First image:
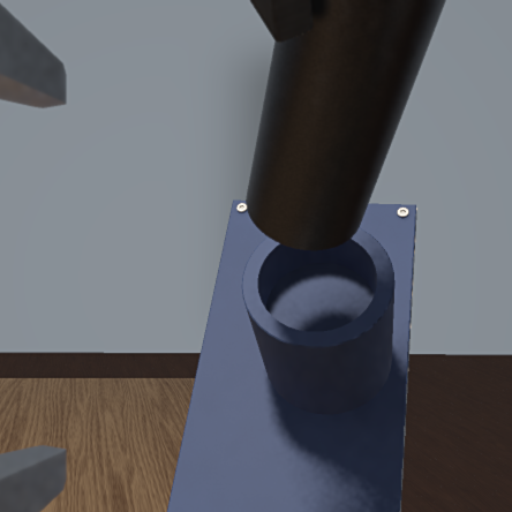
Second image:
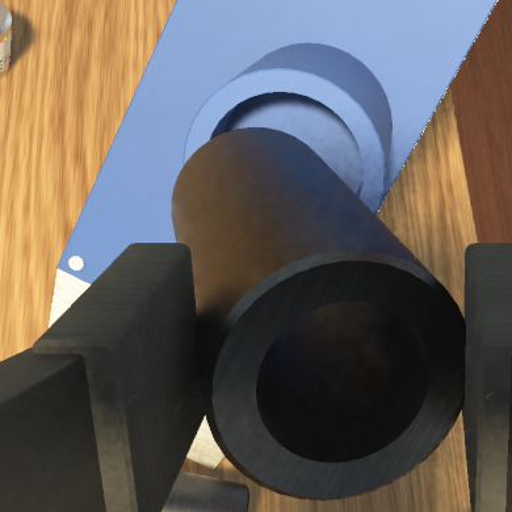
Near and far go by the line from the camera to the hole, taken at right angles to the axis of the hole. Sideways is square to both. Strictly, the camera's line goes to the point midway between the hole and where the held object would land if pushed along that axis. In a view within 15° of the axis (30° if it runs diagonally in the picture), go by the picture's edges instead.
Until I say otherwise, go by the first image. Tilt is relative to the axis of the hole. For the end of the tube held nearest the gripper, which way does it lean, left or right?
right
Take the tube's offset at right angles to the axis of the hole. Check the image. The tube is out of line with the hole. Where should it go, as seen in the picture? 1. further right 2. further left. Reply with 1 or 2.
1
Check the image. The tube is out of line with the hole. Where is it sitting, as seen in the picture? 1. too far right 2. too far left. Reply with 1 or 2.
2
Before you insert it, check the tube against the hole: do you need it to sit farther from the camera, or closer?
Closer
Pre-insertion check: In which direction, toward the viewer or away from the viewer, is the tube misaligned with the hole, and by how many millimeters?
Away from the viewer, 1.6 mm
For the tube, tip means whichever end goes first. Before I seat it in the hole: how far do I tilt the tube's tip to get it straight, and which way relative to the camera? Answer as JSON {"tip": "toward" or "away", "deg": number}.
{"tip": "away", "deg": 6}
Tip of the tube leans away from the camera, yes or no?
No
